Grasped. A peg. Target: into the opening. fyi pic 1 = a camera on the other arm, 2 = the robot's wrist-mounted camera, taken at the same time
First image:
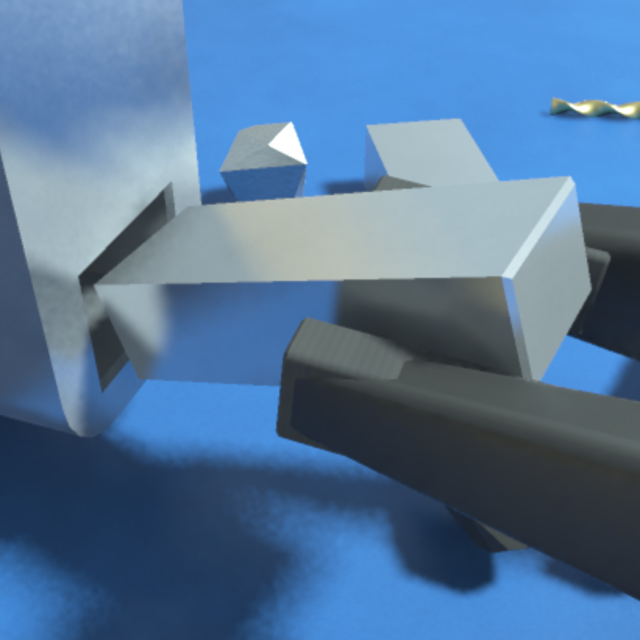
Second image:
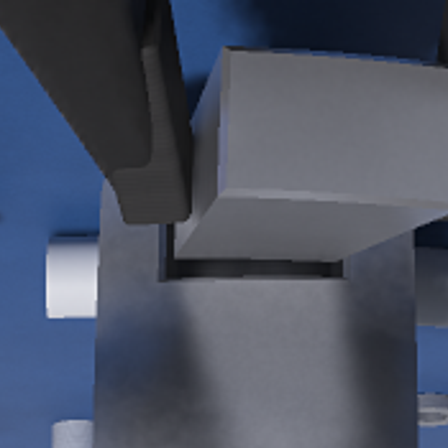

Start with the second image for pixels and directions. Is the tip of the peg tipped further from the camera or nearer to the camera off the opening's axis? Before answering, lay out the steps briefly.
Tip at (256, 208)
50 mm back along its center line: (321, 145)
If it were straight, that would be at (256, 15)
The difference has a component of 115.5 px nearer to the camera
At about 7.27 px/mm, that's 115.5 / 7.27 = 15.9 mm
Its tail end leans asin(15.9 / 50) = 19° that way, so its tip points further from the camera
So: Further

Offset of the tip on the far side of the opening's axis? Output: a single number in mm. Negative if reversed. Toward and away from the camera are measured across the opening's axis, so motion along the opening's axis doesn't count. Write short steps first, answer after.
The second image: tip at (256, 208), opening at (254, 220)
The first image: tip at (160, 291), opening at (137, 285)
Let g be the gap along the axis, d the offset away from the second image's camera, and s the offset to the right in the second image
s ≈ 0.2 mm
In the second image it looks 1.8 mm out along the axis: 0.44 g + 0.9 d = 1.8
In the first image it looks 3.4 mm out along the axis: 0.89 g + 0.28 d - 0.36 s = 3.4
Solving: g = 3.9 mm, d = 0.1 mm
So: 0.1

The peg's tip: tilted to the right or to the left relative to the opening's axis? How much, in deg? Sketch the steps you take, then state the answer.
Tip at (256, 208)
50 mm back along its center line: (321, 145)
If it were straight, that would be at (256, 15)
The difference has a component of 64.3 px to the right
At about 9.57 px/mm, that's 64.3 / 9.57 = 6.7 mm
Its tail end leans asin(6.7 / 50) = 8° that way, so its tip points to the left
So: Left, 8 degrees

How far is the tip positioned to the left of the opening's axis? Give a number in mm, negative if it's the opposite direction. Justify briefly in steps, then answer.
Tip at (256, 208), opening at (254, 220)
Gap along the axis ≈ 3.9 mm
Pushed straight in, it lands at (256, 219)
Its miss has a component of 1.4 px to the right
Scale that way ≈ 6.77 px/mm
Offset = 1.4 / 6.77 = 0.2 mm
So: -0.2

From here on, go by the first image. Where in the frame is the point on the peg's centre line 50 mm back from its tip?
(465, 286)

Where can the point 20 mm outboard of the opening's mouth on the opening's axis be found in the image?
(259, 311)

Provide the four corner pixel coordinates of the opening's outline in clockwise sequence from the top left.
(169, 189), (181, 290), (104, 384), (83, 278)

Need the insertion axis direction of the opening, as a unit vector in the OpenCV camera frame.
[-0.94, -0.23, 0.25]

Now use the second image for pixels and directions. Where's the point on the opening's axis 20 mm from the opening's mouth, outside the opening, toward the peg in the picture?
(254, 157)

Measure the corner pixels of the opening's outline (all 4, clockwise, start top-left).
(167, 170), (342, 169), (343, 274), (164, 276)

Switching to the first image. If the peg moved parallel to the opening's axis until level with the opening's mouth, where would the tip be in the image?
(136, 286)
